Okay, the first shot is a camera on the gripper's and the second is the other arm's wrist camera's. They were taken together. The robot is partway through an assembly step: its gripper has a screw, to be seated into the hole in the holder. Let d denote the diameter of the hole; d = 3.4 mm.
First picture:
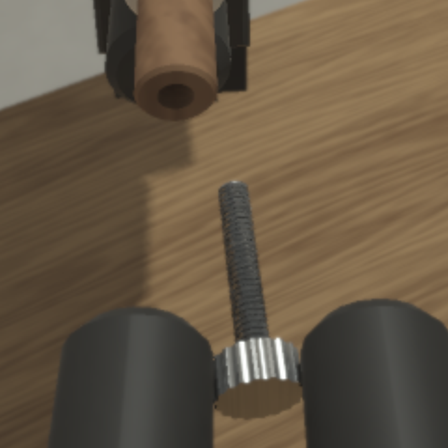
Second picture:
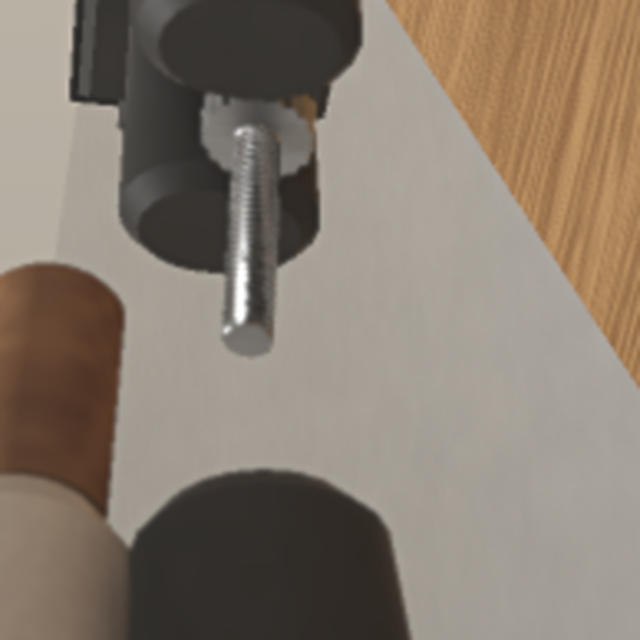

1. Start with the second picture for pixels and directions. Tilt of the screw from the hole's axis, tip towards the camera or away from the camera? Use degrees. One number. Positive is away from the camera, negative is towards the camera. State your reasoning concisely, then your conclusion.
Tip at [247, 341]
10 mm back along its center line: [254, 202]
If it were straight, that would be at [249, 195]
The difference has a component of 6.1 px away from the camera
At about 10.68 px/mm, that's 6.1 / 10.68 = 0.6 mm
Its rear end leans asin(0.6 / 10) = 3° that way, so its tip points towards the camera
Final answer: -3

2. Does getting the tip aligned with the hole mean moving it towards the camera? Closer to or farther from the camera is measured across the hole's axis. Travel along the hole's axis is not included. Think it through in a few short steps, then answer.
The second picture: tip at [247, 341], hole at [55, 302]
The first picture: tip at [233, 189], hole at [175, 96]
Let g be the gap along the axis, d the offset away from the second picture's camera, and s the offset to the right in the second picture
s ≈ 10.6 mm
In the second picture it looks -0.4 mm out along the axis: 0.82 g - 0.57 d + 0.04 s = -0.4
In the first picture it looks 5.3 mm across the axis (right is positive): 1.0 d + 0.03 s = 5.3
Solving: g = 2.5 mm, d = 5.0 mm
Final answer: yes
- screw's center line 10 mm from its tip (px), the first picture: [246, 295]
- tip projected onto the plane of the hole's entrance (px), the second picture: [246, 381]
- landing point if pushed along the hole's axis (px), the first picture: [231, 166]

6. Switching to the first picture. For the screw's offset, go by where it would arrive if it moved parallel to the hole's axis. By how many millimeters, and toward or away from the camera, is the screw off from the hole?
10.6 mm away from the camera.
